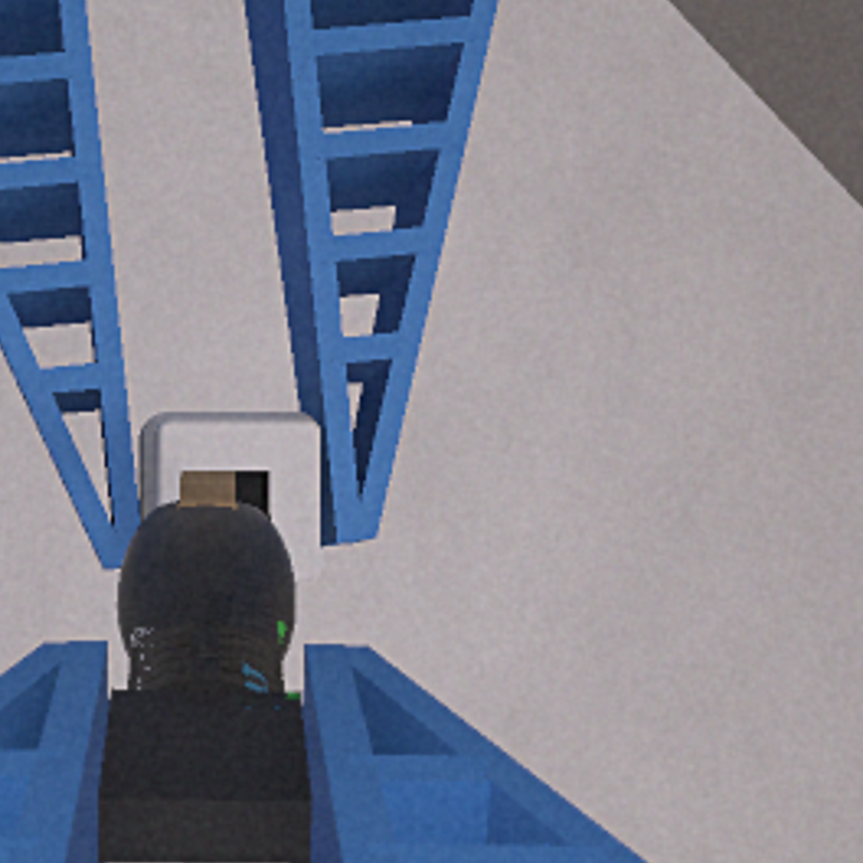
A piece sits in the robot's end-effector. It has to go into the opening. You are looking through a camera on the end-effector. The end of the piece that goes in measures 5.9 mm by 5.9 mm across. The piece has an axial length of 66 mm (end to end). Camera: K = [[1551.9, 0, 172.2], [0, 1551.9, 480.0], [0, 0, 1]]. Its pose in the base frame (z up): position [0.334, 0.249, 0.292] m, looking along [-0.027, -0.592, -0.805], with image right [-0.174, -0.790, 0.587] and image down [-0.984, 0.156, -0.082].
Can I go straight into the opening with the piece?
No. Tilt the piece's back end 4 degrees right and 21 degrees up in the image, pivoting on its tip. Move the piece 4.2 mm right and 0.7 mm down in the image. Then guide it straight in.

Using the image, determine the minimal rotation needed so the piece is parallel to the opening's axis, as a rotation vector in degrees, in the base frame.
[8, 16, -11]

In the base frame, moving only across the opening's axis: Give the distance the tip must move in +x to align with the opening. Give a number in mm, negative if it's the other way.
-1.5

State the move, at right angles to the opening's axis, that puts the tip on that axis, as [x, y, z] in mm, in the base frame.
[-1.5, -3.4, 2.3]

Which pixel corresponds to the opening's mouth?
(240, 501)

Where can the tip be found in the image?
(207, 495)

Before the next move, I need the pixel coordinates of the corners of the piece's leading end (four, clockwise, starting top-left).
(180, 469), (234, 470), (234, 520), (180, 519)

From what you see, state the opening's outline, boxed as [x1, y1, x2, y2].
[212, 473, 268, 529]

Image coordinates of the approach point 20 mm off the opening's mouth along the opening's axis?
(259, 501)

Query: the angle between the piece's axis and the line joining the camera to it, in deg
21 degrees

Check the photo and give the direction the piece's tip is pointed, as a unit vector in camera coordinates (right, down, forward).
[0.02, -0.35, 0.94]

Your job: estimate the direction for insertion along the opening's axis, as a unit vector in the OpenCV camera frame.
[-0.05, 0.01, 1.00]

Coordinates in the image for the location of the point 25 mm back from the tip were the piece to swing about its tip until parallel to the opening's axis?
(228, 494)

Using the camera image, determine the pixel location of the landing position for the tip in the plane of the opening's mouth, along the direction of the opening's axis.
(203, 495)

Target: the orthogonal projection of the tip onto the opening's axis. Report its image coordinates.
(246, 501)

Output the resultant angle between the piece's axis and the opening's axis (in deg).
21 degrees
